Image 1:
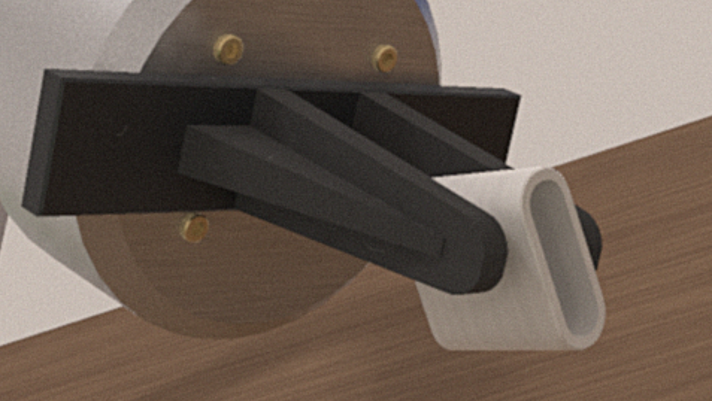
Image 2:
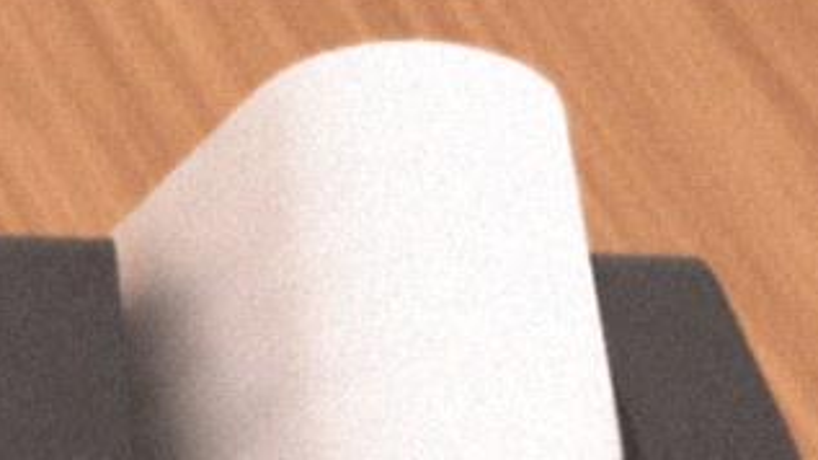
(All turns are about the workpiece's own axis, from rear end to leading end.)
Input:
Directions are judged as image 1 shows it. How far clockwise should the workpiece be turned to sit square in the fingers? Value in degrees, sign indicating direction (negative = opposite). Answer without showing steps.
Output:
21
